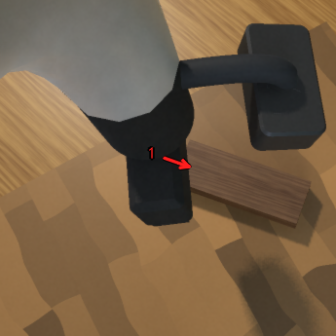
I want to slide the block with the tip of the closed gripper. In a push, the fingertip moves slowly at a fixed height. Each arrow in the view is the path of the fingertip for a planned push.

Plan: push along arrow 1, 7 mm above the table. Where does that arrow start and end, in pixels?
From [164, 158] to [188, 166]

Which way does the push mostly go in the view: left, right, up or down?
right

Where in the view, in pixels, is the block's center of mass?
[242, 184]

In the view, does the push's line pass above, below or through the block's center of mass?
Through it

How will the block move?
It slides along with almost no turn.
